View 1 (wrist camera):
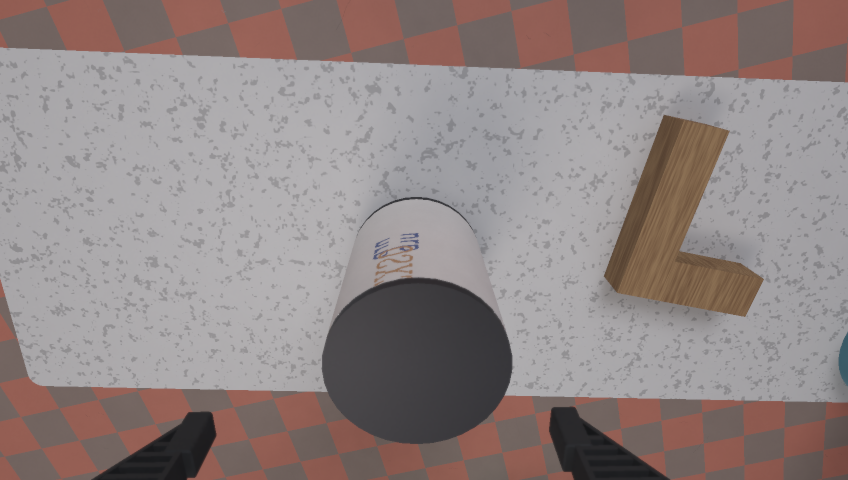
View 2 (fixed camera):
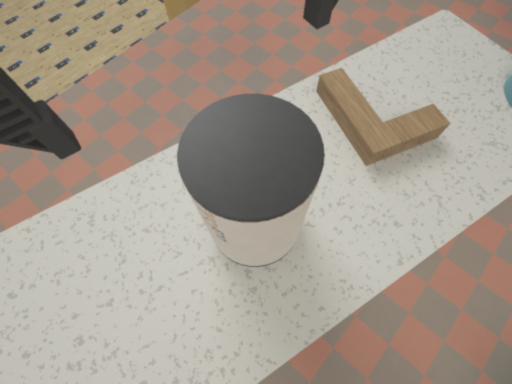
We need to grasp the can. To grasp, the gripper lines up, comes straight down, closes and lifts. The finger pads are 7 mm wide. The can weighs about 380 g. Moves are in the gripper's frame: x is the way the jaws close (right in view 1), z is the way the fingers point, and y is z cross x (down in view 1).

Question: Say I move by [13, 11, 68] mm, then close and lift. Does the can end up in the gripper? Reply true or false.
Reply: true
